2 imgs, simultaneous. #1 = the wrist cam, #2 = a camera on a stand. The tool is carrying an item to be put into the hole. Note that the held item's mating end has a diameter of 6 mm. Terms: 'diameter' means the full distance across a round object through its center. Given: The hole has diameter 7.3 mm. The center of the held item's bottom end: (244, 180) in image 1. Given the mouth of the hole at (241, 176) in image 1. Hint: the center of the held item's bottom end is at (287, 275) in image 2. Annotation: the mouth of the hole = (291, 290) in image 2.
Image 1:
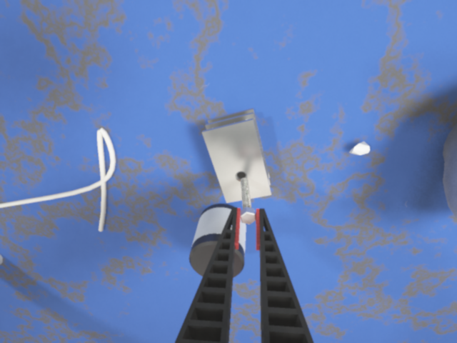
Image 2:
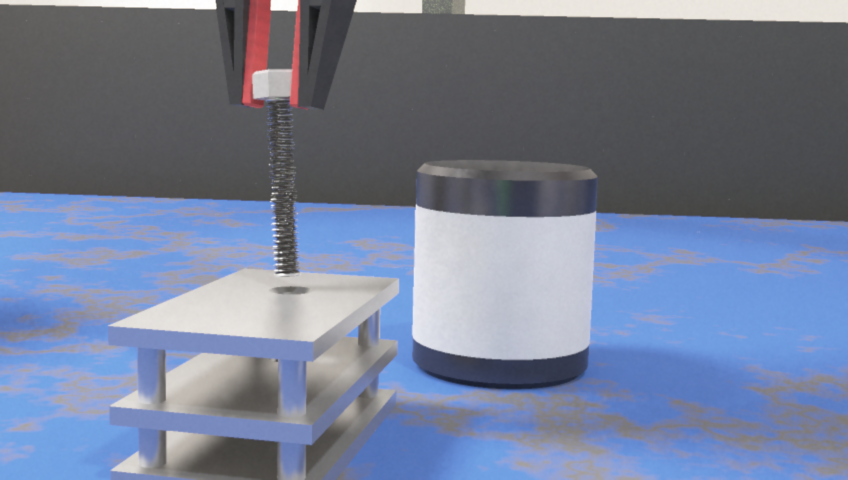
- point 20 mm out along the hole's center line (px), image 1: (240, 190)
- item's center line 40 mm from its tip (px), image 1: (247, 215)
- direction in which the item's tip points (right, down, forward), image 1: [-0.01, -0.52, 0.85]
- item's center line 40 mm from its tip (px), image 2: (278, 89)
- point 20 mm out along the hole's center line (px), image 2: (292, 196)
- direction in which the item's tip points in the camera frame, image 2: [0.04, 1.00, 0.06]
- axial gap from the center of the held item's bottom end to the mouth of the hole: 2.6 mm
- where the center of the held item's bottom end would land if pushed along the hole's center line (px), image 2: (287, 287)
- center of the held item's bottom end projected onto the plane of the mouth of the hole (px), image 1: (244, 179)
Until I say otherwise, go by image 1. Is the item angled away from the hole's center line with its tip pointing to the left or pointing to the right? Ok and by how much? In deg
left, 5°
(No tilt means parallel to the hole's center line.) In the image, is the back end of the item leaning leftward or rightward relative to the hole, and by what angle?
Rightward, 5°
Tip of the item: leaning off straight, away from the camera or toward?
Toward
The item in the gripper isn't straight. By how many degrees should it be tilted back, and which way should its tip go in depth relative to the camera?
2°, tip away from the camera
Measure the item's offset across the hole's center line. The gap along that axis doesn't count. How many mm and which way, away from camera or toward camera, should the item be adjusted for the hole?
2.1 mm toward the camera.
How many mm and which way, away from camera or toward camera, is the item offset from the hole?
2.1 mm away from the camera.
